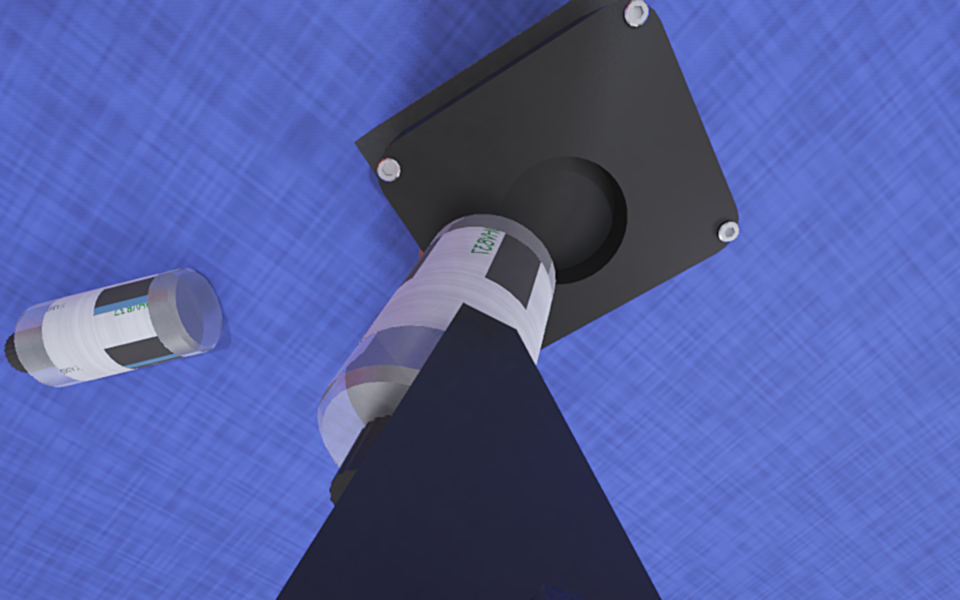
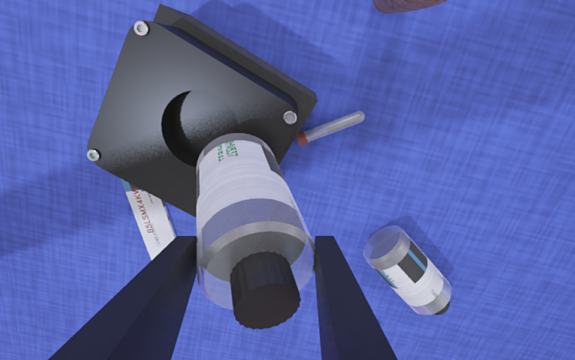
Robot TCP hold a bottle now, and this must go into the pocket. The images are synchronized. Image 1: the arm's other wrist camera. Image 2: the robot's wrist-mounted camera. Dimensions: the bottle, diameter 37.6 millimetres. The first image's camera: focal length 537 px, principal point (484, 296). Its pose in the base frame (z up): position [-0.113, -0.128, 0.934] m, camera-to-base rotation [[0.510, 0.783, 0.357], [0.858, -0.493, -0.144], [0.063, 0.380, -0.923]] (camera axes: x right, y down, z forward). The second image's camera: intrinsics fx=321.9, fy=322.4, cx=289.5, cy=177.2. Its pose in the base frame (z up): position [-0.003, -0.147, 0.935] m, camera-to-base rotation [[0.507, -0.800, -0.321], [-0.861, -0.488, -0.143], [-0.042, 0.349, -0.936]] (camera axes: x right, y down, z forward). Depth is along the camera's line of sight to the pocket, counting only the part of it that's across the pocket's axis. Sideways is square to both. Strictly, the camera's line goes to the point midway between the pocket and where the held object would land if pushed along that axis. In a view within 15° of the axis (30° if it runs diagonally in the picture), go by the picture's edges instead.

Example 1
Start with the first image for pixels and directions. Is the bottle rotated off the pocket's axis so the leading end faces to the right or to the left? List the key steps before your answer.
Leading end at (491, 272)
10 mm back along its center line: (482, 289)
If it were straight, that would be at (493, 284)
The difference has a component of 12.2 px to the left
At about 3.65 px/mm, that's 12.2 / 3.65 = 3.3 mm
Its rear end leans asin(3.3 / 10) = 19° that way, so its leading end points to the right
Answer: Right
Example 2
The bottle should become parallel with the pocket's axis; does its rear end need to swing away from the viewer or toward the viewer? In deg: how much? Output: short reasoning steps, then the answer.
Leading end at (491, 272)
10 mm back along its center line: (482, 289)
If it were straight, that would be at (493, 284)
The difference has a component of 0.7 px away from the viewer
At about 3.42 px/mm, that's 0.7 / 3.42 = 0.2 mm
Its rear end leans asin(0.2 / 10) = 1° that way, so its leading end points toward the viewer
Answer: 1° toward
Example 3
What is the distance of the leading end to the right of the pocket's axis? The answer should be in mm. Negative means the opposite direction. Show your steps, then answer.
Leading end at (491, 272), pocket at (562, 223)
Gap along the axis ≈ 13.0 mm
Pushed straight in, it lands at (487, 258)
Its miss has a component of 82.6 px to the left
Scale that way ≈ 3.26 px/mm
Offset = 82.6 / 3.26 = 25.3 mm
Answer: -25.3
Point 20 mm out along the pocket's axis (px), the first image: (577, 242)
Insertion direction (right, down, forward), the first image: [-0.06, -0.38, 0.92]
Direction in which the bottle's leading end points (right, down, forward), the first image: [0.23, -0.52, 0.82]
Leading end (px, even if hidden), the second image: (236, 167)
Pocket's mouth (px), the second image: (200, 130)
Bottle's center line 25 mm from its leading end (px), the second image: (243, 195)
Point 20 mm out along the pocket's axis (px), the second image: (186, 140)
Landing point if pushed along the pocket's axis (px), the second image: (241, 159)
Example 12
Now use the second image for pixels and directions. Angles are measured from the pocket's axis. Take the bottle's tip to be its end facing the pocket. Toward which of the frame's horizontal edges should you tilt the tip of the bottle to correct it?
Toward the bottom edge
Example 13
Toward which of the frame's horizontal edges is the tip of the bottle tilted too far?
Toward the top edge
